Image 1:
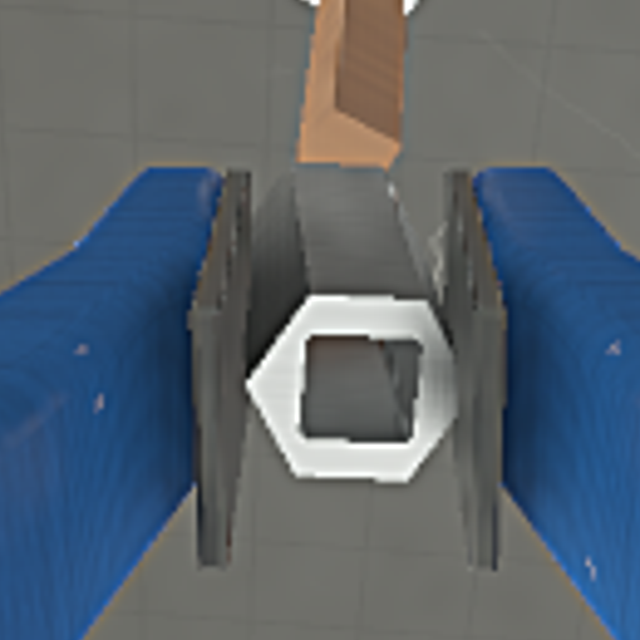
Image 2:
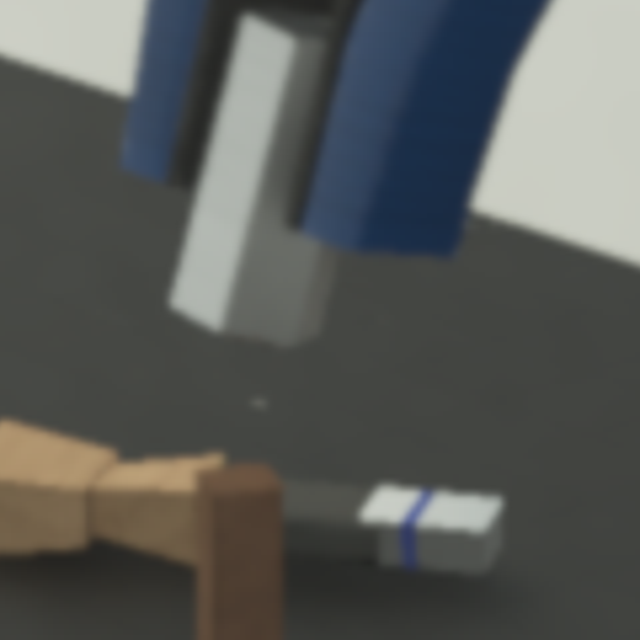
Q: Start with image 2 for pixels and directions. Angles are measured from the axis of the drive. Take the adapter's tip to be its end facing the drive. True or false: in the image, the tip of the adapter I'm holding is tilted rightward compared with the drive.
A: False
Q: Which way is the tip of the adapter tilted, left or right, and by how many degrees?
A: Left, 14 degrees
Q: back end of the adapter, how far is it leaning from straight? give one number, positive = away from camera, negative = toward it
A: +4°
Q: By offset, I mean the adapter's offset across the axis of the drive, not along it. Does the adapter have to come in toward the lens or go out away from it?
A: in
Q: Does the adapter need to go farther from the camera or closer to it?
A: Closer to the camera, by 1.3 mm.
